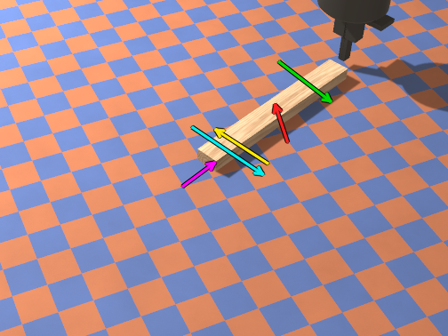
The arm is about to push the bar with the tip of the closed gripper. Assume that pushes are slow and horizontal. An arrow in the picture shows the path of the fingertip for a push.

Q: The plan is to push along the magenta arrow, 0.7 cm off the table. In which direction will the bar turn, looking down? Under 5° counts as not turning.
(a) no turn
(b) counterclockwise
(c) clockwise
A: a
